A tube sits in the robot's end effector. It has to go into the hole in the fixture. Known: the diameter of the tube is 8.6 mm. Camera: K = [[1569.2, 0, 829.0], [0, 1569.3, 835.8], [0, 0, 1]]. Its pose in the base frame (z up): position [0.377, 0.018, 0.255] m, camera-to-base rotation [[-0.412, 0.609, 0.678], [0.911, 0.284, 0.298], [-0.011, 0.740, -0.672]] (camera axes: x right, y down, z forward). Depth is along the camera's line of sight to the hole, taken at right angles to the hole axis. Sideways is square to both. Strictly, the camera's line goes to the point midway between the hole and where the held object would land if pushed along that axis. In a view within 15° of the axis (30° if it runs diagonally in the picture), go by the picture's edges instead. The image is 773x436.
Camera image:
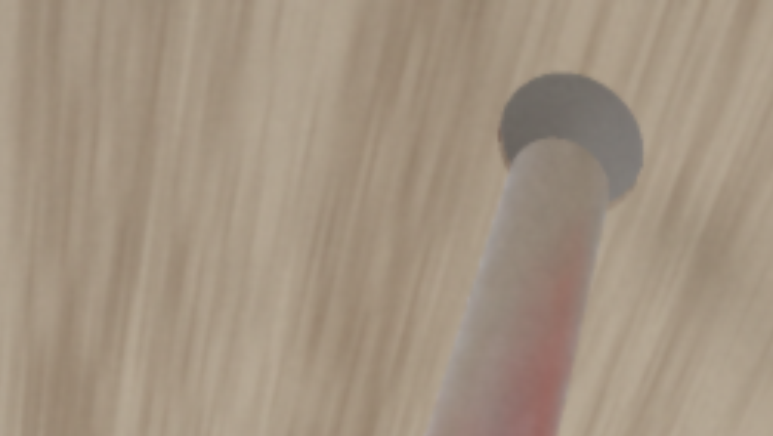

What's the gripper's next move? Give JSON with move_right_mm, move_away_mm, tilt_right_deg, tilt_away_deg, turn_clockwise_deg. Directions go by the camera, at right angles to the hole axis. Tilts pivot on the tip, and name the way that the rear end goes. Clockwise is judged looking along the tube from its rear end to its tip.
{"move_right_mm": 0.1, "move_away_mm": 1.7, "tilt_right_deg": 0, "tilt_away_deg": 0, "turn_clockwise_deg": 0}

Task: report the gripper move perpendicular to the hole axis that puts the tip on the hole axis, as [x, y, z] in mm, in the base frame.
[1.7, 0.1, 0.0]

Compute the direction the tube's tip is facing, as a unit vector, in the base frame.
[0.00, 0.00, -1.00]

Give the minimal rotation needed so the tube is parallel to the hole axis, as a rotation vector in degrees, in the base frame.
[0, 0, 0]

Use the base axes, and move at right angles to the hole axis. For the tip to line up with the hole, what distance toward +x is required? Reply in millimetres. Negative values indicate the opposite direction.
1.7

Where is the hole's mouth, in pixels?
(571, 147)

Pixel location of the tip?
(559, 188)

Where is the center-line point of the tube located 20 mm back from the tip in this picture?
(527, 307)

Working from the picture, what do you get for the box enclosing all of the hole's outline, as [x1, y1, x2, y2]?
[498, 72, 643, 216]

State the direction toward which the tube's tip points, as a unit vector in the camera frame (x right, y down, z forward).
[0.01, -0.74, 0.67]

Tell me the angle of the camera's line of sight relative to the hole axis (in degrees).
25.7

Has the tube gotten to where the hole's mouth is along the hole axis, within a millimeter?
No

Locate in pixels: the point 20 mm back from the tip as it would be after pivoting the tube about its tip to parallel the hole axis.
(526, 308)

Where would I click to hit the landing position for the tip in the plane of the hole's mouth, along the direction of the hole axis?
(575, 129)
